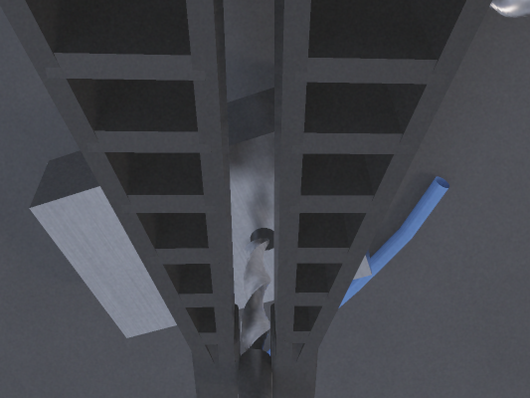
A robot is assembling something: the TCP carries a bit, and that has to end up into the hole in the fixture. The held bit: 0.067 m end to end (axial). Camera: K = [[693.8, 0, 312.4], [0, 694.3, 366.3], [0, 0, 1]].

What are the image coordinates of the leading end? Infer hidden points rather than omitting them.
(257, 244)
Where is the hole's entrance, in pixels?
(264, 239)
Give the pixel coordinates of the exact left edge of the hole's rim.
(250, 238)
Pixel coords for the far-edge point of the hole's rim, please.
(263, 250)
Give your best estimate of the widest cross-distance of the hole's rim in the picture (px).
28 px
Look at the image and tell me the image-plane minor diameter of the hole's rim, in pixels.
23 px
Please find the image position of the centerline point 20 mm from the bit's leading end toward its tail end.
(256, 301)
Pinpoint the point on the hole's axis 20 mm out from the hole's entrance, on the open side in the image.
(262, 301)
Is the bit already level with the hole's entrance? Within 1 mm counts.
Yes
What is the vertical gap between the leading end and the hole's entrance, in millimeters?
0.3 mm
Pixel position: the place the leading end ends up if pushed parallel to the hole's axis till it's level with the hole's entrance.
(257, 243)
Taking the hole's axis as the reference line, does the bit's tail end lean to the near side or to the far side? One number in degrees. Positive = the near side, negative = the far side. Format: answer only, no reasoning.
4.6
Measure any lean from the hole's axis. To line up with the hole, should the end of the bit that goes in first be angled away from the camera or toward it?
toward
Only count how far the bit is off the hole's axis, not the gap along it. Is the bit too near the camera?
No
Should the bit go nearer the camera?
Yes
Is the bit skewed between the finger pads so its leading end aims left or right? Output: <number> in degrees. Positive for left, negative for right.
-1.3
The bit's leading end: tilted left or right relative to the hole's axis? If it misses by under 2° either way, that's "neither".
neither
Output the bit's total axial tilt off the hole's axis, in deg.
4.7°
